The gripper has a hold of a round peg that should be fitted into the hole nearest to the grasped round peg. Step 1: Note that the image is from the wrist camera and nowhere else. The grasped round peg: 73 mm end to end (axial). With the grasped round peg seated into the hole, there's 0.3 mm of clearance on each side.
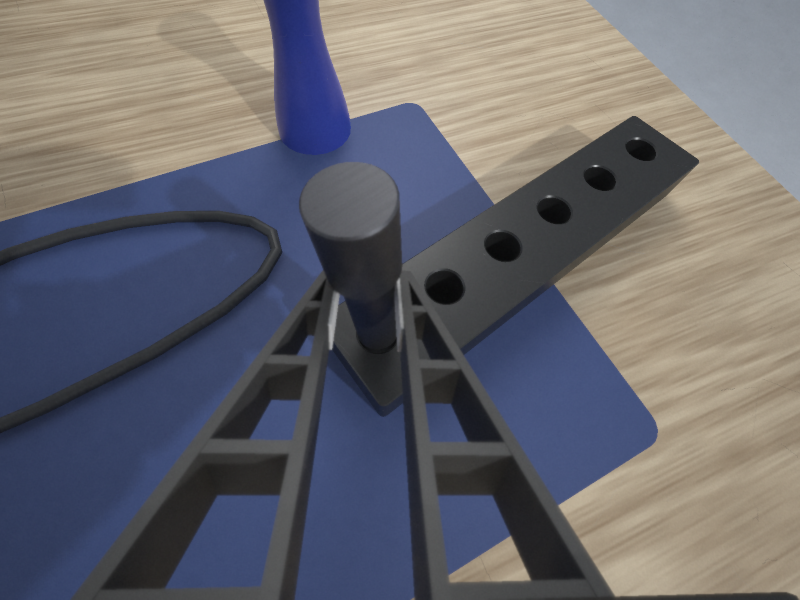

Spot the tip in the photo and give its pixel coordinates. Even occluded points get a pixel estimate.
[378, 331]
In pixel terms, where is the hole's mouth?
[378, 332]
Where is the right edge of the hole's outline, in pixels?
[398, 332]
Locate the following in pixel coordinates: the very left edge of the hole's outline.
[357, 333]
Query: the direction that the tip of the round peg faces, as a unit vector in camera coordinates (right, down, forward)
[0.03, 0.45, 0.89]
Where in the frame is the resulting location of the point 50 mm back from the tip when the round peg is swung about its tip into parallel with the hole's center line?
[377, 261]
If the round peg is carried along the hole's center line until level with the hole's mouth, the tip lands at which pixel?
[378, 336]
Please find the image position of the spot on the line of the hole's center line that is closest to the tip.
[378, 328]
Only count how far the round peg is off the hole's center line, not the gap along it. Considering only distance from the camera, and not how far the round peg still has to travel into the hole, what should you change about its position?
Move it farther from the camera
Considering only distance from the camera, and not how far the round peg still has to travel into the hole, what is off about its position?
It is too close to the camera
